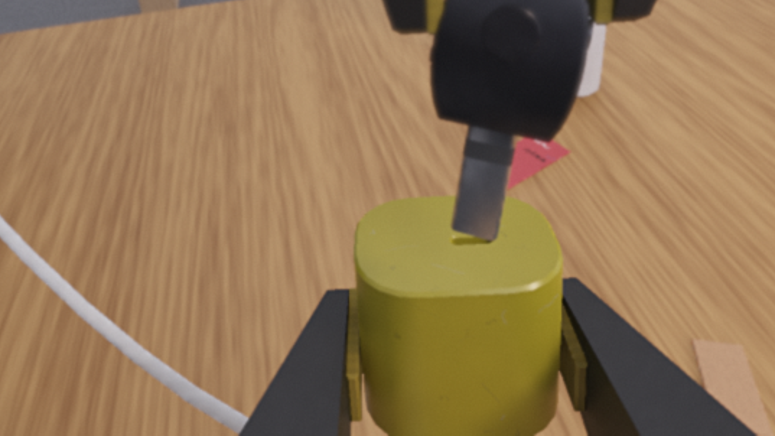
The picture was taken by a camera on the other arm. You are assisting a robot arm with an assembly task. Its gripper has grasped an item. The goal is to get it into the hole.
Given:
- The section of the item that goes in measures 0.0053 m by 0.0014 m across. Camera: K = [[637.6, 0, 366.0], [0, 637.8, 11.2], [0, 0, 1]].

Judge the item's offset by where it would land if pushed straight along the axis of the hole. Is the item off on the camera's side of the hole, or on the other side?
the camera's side
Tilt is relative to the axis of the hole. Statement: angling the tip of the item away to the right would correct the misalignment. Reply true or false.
true
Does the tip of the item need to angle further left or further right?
Further right
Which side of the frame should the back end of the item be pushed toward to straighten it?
Left
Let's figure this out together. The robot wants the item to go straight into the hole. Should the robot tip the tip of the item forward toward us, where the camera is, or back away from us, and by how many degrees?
Back away from us, 2 degrees.
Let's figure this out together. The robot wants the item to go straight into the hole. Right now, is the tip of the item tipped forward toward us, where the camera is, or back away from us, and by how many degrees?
Forward toward us, 2 degrees.
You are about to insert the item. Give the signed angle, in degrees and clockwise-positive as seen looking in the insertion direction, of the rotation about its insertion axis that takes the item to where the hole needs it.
-15°
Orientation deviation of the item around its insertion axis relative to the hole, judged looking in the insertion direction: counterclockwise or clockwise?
clockwise
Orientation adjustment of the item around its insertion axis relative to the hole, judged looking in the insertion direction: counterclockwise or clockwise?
counterclockwise
